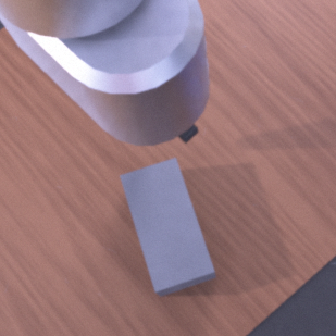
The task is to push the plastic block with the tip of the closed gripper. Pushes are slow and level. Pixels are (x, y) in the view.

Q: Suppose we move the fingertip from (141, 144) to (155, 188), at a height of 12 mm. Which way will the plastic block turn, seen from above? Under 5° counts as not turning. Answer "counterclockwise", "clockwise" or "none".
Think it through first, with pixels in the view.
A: In the view, it goes mostly down.
The center of mass is at (168, 226).
The push's line passes through the center of mass.
Pushing down, through the center of mass, slides it with almost no turn.
Answer: none
